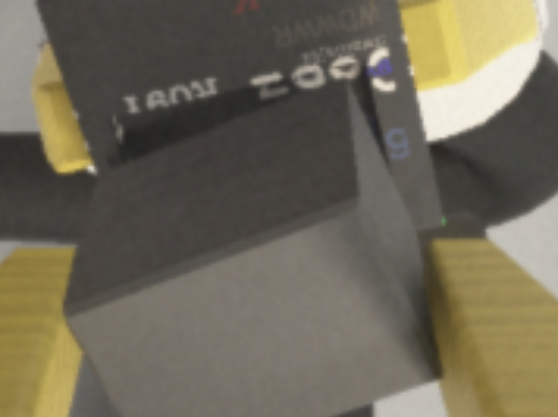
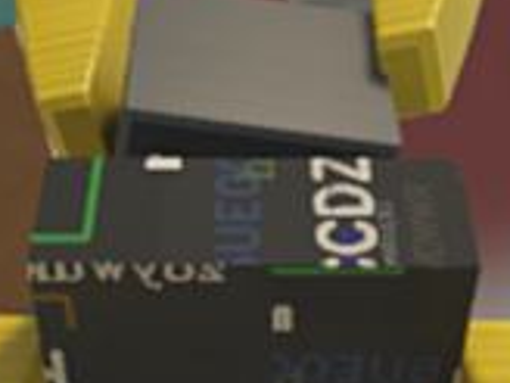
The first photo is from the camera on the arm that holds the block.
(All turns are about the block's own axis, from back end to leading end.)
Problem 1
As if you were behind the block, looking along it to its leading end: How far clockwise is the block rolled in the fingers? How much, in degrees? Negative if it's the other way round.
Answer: -23

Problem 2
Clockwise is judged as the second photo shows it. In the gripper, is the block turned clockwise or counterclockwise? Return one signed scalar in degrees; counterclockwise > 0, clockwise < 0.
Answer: -23

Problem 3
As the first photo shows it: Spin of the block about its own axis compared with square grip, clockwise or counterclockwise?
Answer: Counterclockwise
